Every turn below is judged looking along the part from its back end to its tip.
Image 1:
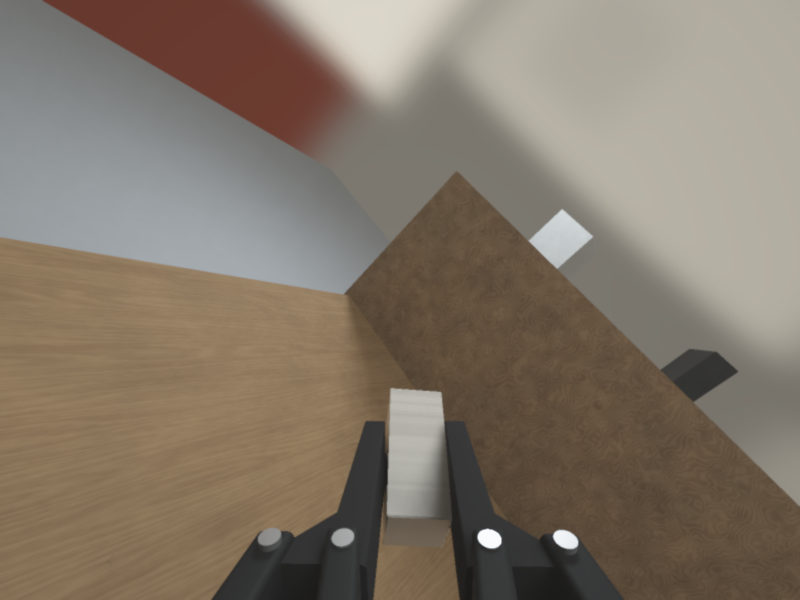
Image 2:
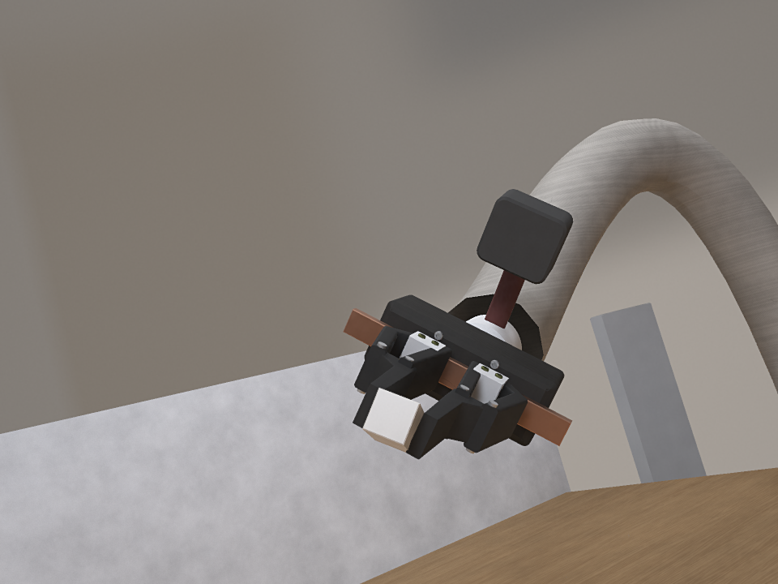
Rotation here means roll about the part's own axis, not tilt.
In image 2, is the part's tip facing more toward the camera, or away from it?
Toward
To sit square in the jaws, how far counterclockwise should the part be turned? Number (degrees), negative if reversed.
7
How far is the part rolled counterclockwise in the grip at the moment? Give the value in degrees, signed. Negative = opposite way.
-7
